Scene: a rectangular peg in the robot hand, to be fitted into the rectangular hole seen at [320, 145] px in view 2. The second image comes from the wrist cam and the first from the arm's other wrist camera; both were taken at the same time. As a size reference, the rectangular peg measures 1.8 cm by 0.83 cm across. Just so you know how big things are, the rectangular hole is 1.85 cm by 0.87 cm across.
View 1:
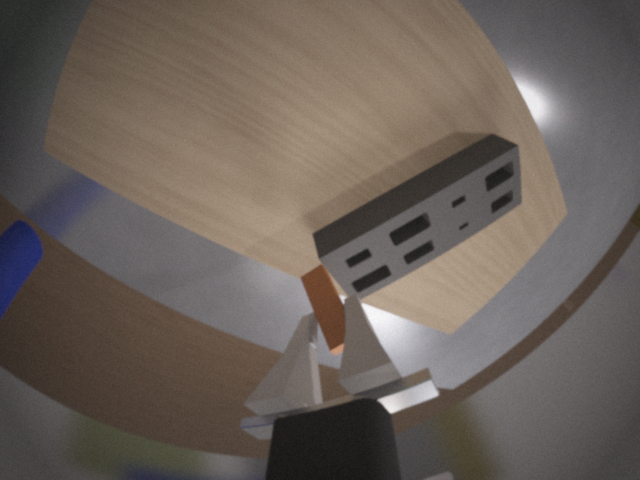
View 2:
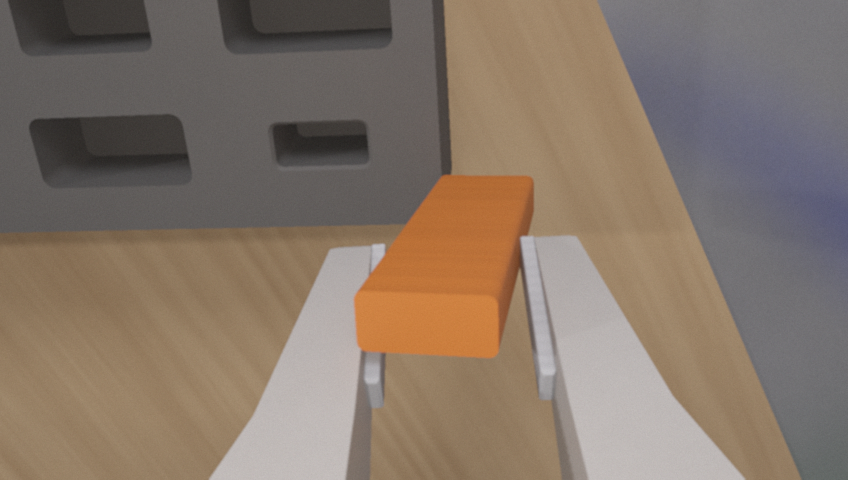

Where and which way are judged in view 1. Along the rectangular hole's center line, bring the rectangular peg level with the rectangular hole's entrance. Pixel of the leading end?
(312, 271)

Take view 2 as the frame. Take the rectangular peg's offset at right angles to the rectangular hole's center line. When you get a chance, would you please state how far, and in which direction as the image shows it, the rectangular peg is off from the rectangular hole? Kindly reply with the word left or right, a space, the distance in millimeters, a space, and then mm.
right 33 mm

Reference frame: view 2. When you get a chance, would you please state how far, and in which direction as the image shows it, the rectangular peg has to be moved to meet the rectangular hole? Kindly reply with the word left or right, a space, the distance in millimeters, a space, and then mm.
left 33 mm

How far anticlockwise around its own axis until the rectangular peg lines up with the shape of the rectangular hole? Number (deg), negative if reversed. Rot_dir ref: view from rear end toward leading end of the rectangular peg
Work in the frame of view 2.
0

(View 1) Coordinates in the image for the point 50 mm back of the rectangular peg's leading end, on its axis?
(340, 332)

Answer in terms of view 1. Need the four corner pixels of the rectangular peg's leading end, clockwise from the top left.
(299, 277), (321, 263), (326, 269), (305, 283)

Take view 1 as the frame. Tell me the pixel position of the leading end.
(313, 273)

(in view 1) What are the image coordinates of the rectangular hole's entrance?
(358, 258)

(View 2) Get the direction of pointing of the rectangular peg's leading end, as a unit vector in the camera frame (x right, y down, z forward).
[0.20, -0.31, 0.93]

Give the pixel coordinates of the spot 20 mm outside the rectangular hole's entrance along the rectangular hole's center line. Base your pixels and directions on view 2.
(297, 184)

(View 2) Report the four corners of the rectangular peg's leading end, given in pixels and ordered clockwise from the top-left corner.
(439, 175), (533, 175), (533, 217), (440, 216)

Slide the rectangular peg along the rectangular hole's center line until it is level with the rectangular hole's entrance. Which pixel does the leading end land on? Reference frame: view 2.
(486, 190)

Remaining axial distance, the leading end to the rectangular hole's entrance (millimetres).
3 mm

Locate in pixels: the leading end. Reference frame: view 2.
(486, 196)

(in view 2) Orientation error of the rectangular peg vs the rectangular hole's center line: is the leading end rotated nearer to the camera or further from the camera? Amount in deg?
Further, 5°

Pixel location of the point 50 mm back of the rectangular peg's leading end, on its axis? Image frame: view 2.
(439, 295)
